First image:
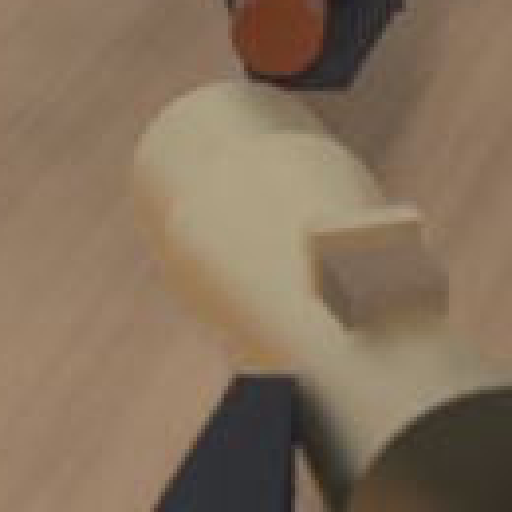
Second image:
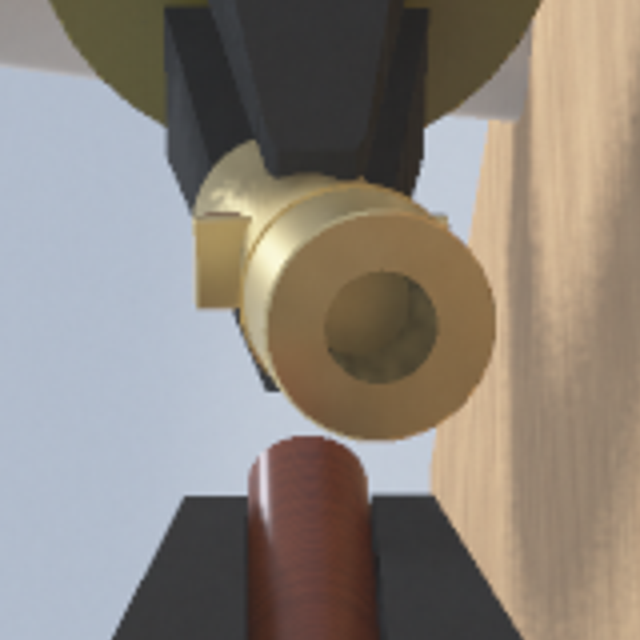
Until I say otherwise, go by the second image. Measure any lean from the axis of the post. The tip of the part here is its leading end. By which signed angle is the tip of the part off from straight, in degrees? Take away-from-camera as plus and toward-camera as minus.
-19°

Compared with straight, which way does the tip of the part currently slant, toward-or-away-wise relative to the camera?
Toward the camera

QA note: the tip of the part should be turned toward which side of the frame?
Left

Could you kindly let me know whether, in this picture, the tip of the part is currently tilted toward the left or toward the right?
The tip is tilted toward the right.

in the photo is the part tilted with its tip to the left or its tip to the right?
right

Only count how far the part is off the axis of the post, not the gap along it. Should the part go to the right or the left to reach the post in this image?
The left

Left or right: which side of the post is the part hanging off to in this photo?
right

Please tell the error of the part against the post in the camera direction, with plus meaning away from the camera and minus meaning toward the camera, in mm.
-2.9 mm

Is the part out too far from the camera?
No
